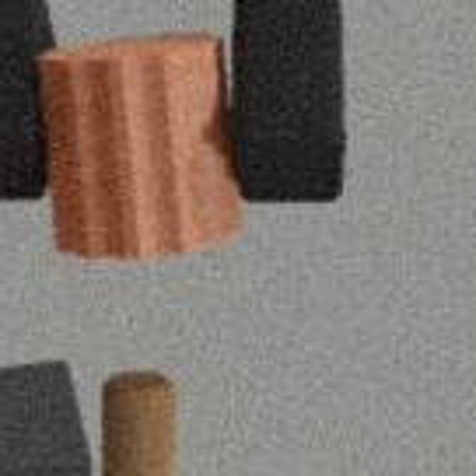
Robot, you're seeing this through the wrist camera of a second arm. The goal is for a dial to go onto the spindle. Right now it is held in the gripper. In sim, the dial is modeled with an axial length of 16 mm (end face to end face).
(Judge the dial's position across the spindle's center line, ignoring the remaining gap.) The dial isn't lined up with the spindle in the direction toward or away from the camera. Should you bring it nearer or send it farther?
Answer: Nearer
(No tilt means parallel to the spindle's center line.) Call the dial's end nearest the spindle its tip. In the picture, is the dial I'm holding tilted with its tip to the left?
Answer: No
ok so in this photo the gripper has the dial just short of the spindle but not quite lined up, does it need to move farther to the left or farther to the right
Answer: farther to the left
